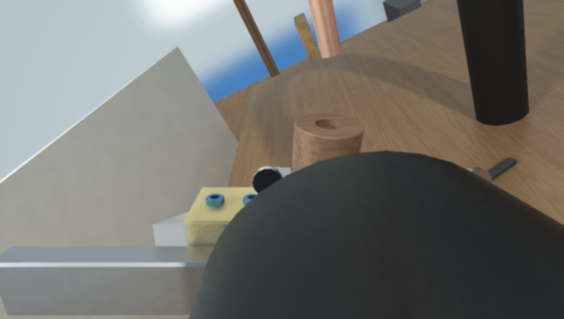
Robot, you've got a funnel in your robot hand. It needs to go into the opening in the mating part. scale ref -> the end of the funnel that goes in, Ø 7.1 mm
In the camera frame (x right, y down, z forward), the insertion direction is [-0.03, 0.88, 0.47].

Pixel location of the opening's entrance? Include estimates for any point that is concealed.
(329, 124)
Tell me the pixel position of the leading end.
(331, 54)
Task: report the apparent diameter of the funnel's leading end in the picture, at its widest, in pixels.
21
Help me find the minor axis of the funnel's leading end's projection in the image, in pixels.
3
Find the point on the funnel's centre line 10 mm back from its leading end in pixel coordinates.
(323, 17)
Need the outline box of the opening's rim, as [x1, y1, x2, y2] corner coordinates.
[315, 119, 343, 129]
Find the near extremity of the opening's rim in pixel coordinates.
(328, 129)
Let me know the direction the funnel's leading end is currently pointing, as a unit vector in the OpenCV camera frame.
[0.29, 0.86, 0.42]
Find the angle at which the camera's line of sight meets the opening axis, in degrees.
70
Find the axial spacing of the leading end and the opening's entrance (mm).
19.5
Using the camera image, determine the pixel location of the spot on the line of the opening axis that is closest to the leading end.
(336, 56)
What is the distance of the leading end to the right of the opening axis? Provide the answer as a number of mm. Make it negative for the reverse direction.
-1.4
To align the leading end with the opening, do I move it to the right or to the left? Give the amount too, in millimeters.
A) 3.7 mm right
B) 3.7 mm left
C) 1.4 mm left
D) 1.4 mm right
D
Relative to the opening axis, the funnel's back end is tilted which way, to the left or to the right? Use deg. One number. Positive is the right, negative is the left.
-18
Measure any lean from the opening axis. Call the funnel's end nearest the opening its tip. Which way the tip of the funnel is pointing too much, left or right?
It points too much to the right.
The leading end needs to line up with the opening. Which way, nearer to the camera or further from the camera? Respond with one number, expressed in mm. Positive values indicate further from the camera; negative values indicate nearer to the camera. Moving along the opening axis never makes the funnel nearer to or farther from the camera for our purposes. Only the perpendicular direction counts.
-3.0
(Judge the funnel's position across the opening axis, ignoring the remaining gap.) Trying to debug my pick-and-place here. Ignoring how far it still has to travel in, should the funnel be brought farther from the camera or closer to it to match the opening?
Closer
